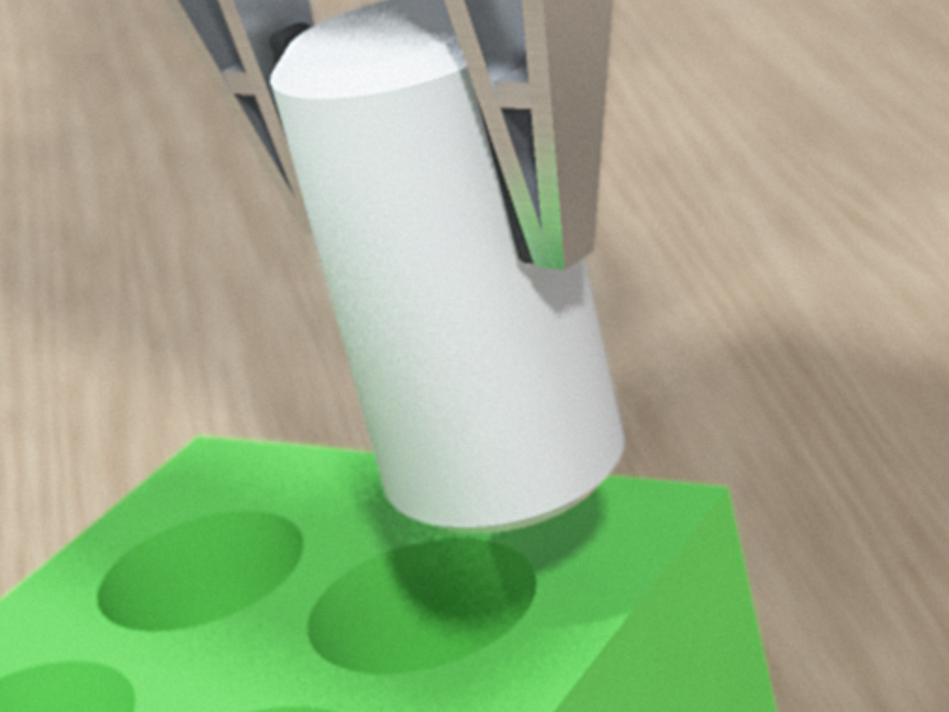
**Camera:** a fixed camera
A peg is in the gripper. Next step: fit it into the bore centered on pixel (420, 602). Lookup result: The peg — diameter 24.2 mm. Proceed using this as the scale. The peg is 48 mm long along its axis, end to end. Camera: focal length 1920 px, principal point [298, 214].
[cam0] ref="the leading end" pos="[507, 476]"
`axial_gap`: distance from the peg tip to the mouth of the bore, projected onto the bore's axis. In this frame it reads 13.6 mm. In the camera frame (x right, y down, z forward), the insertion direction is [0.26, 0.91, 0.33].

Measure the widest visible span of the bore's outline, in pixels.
236

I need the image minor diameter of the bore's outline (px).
125

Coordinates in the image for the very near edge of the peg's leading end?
[523, 526]

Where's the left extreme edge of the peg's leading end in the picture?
[408, 501]

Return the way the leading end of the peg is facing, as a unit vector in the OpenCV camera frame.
[0.25, 0.90, 0.35]

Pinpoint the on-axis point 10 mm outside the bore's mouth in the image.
[397, 520]

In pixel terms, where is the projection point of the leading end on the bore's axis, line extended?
[388, 489]

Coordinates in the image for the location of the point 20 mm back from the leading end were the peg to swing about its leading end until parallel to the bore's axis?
[460, 296]

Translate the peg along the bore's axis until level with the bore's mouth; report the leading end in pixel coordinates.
[536, 591]

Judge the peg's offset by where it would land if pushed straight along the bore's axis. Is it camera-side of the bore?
Yes.

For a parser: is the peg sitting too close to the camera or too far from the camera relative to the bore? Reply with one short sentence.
It is too close to the camera.

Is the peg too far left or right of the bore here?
right

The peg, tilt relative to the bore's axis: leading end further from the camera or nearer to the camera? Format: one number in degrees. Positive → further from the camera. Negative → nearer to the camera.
1

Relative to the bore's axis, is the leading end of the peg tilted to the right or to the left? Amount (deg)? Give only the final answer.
0 degrees

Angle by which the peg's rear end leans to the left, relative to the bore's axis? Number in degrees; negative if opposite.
0
